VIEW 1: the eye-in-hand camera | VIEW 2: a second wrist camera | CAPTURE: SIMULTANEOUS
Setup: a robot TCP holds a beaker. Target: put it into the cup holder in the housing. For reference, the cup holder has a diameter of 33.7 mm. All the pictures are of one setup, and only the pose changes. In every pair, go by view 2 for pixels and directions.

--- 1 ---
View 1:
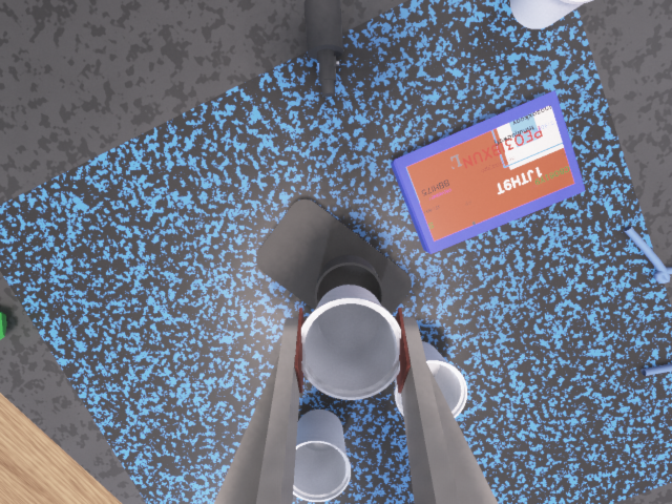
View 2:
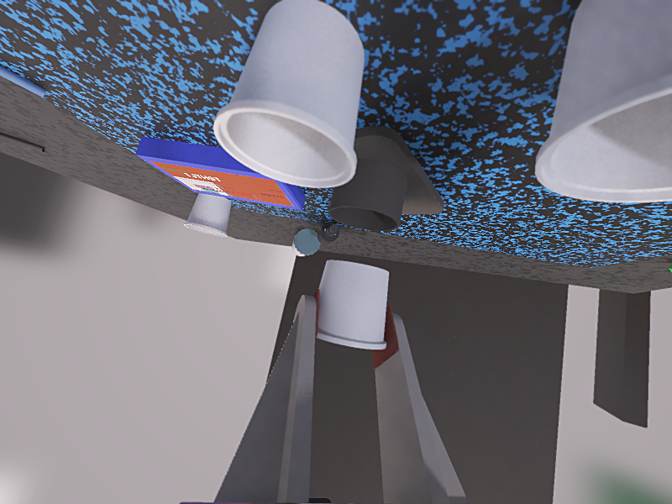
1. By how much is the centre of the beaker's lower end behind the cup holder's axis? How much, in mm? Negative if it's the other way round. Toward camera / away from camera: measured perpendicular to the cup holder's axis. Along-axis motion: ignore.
-2
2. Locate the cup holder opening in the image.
(363, 220)

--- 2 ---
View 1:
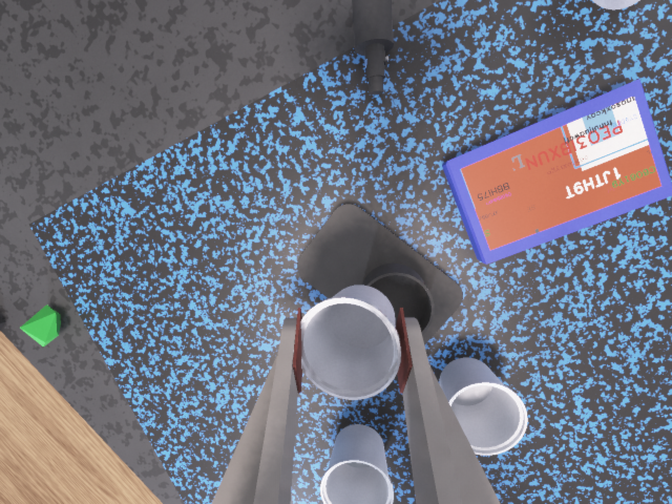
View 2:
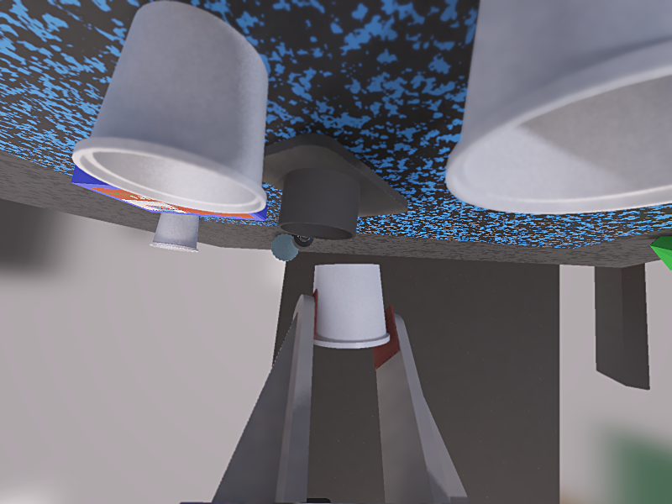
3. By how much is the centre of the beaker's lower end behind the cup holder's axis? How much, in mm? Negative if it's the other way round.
4
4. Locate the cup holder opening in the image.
(317, 232)

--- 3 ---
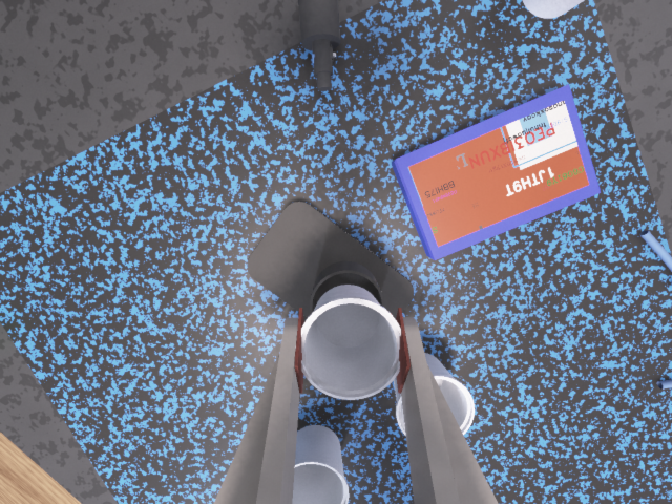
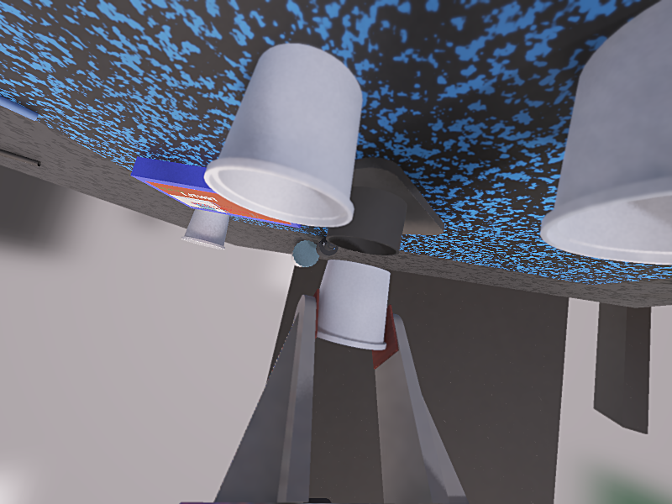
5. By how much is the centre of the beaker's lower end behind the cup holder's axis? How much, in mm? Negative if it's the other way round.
-1
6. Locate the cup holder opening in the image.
(361, 246)

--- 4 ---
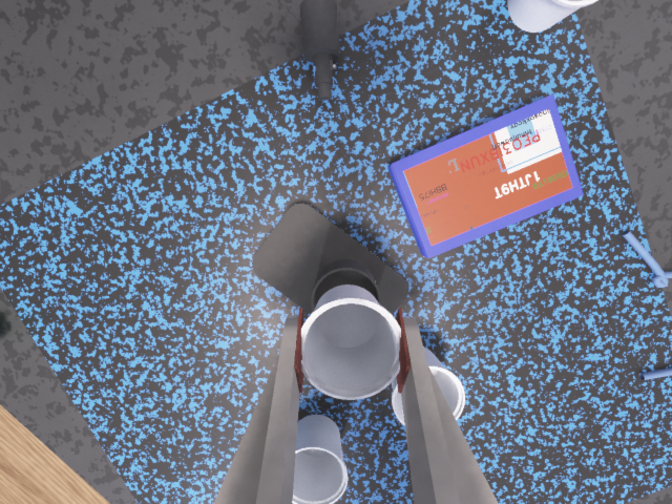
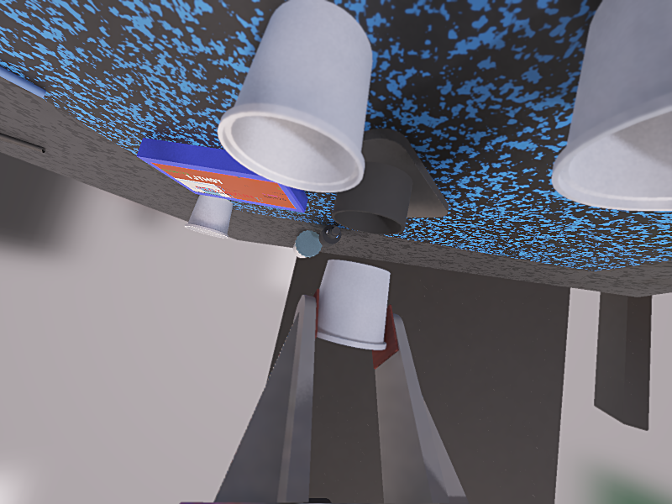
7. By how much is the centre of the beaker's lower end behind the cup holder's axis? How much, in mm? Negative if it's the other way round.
0
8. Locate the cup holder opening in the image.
(367, 223)

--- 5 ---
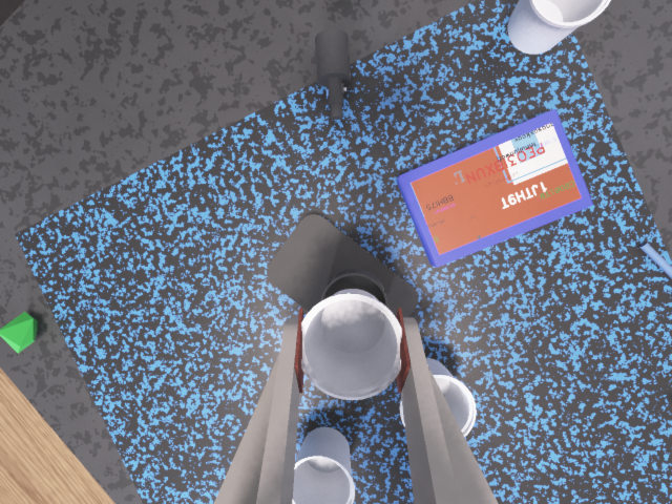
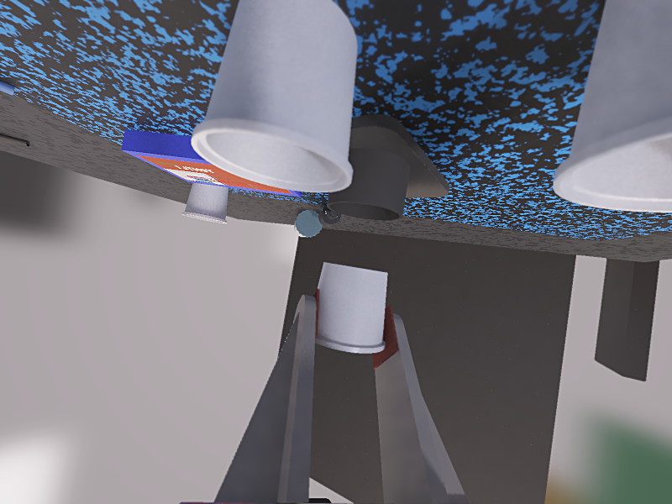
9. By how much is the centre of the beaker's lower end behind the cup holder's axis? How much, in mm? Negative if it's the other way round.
-1
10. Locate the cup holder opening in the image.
(364, 212)

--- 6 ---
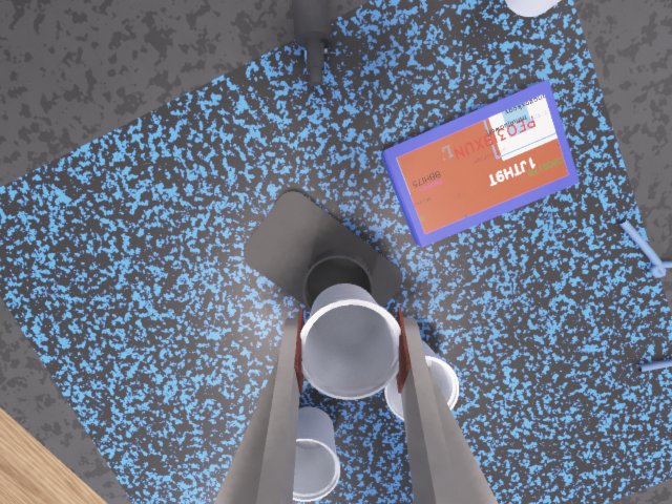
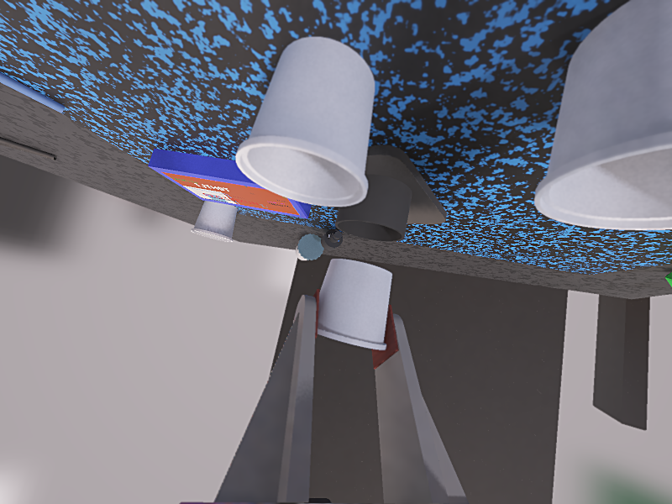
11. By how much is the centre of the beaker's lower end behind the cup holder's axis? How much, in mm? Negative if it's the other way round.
-7
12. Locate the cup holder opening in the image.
(369, 231)
